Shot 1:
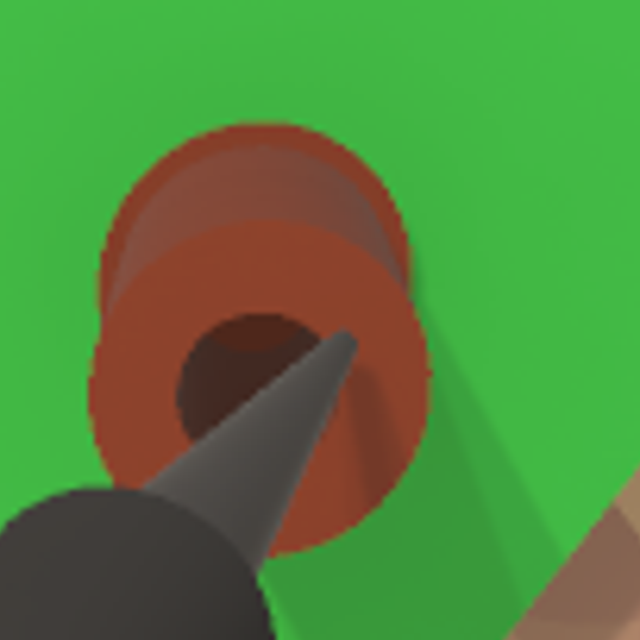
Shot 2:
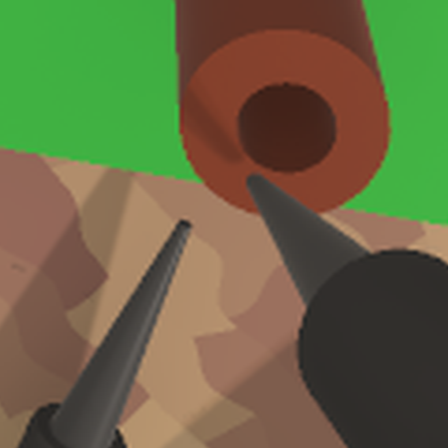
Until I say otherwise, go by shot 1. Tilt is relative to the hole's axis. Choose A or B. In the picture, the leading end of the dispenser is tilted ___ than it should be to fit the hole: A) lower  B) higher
B
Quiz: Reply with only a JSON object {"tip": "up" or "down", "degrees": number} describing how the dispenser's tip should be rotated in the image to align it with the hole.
{"tip": "down", "degrees": 9}
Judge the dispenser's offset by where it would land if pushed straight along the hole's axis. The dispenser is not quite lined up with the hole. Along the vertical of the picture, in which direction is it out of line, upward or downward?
Upward
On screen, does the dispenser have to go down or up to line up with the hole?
Down
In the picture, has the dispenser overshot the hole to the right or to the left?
It has overshot to the right.
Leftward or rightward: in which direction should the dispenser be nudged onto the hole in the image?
Leftward
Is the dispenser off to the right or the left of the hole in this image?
The right
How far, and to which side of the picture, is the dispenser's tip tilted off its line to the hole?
15° to the right
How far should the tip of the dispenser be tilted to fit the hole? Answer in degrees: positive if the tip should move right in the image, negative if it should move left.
-15°
